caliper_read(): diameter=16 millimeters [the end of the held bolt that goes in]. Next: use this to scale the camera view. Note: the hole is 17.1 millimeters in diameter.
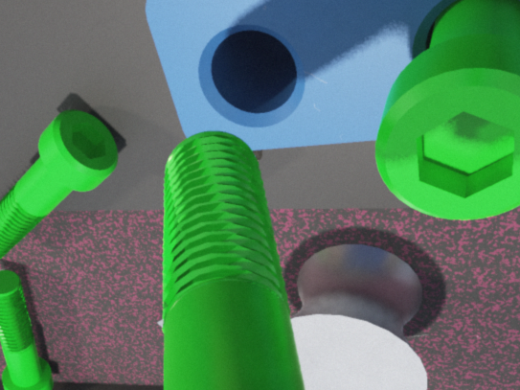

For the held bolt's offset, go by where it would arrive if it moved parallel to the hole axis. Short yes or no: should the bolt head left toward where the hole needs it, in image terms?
Yes
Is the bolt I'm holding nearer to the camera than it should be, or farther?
It's nearer than it should be.
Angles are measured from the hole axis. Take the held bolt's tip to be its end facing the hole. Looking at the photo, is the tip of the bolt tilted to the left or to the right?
To the left.
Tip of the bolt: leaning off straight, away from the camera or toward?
Away
